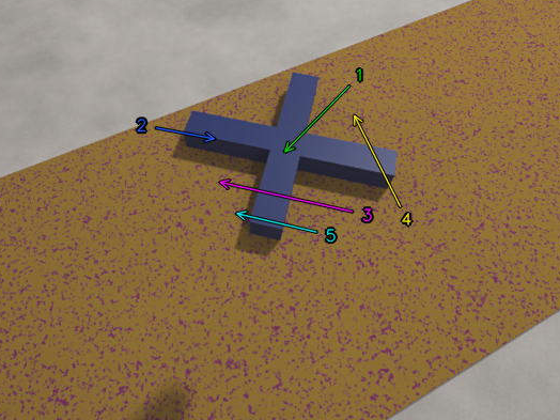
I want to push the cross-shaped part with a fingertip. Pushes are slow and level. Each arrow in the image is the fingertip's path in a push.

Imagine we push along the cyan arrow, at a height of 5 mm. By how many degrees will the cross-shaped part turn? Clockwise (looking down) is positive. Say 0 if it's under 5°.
26
